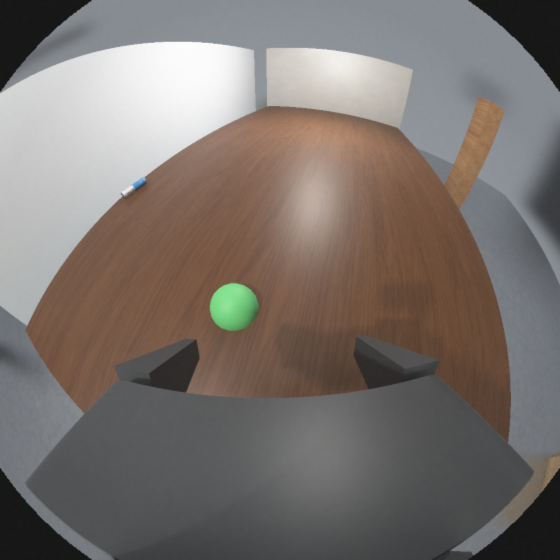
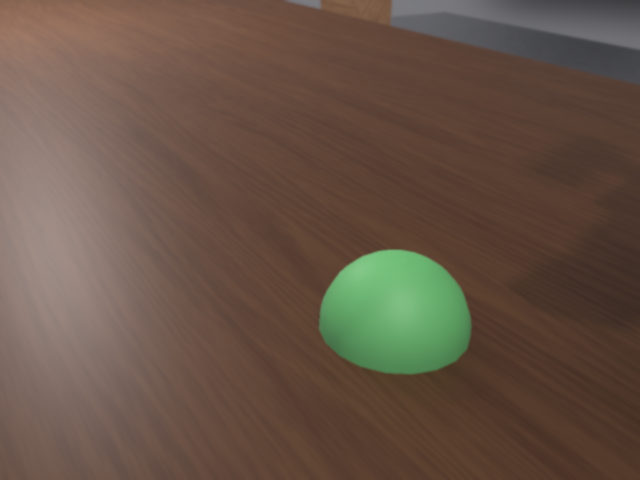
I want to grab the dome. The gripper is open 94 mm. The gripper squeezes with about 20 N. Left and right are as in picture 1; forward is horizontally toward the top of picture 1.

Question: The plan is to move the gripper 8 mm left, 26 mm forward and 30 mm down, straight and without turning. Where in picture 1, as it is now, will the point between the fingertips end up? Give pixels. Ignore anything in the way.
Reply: [266, 327]

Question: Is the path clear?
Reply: Yes

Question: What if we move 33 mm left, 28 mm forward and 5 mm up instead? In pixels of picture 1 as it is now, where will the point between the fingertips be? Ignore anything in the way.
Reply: [224, 303]

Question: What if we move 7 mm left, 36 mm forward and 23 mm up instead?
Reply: [264, 275]

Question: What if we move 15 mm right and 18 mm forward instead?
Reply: [300, 322]

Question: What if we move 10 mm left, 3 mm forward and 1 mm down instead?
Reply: [258, 346]

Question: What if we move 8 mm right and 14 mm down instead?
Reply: [288, 356]

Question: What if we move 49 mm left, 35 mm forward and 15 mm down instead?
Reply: [210, 307]

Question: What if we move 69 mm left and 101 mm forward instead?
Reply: [200, 231]

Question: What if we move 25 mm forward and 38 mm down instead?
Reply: [276, 332]
